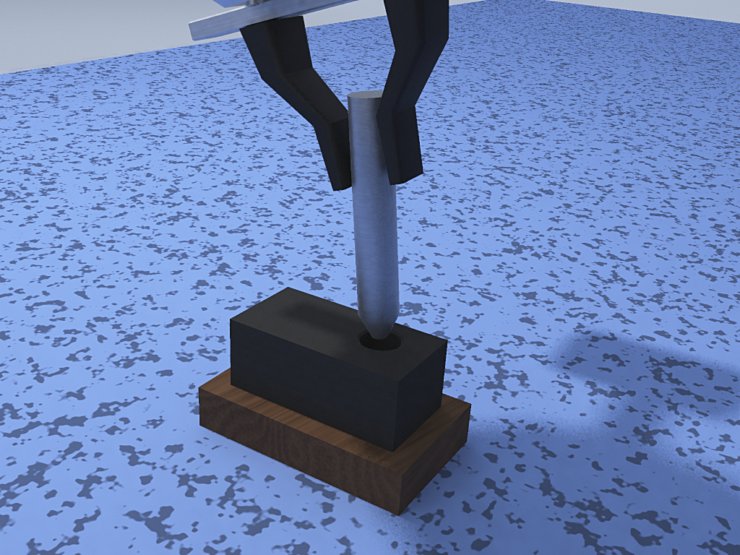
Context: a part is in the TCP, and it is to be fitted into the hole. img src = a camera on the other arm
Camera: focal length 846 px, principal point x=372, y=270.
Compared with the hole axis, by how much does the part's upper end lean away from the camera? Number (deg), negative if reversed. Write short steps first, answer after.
Tip at x=379, y=335
50 mm back along its center line: x=373, y=186
If it were straight, that would be at x=389, y=188
The difference has a component of 2.7 px farther from the camera
At about 1.06 px/mm, that's 2.7 / 1.06 = 2.5 mm
Its upper end leans asin(2.5 / 50) = 3° that way, so its tip points closer to the camera
So: 3
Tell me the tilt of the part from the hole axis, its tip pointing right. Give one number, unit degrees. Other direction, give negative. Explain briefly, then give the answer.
Tip at x=379, y=335
50 mm back along its center line: x=373, y=186
If it were straight, that would be at x=389, y=188
The difference has a component of 16.1 px left
At about 3.32 px/mm, that's 16.1 / 3.32 = 4.8 mm
Its upper end leans asin(4.8 / 50) = 6° that way, so its tip points right
So: 6
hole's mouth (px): x=380, y=339
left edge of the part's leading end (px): x=371, y=336
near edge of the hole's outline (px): x=380, y=349
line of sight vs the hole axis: 61 deg
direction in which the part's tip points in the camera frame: [0.04, 0.93, 0.36]
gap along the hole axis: 1.5 mm
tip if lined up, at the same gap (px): x=381, y=334
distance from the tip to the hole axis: 0.8 mm
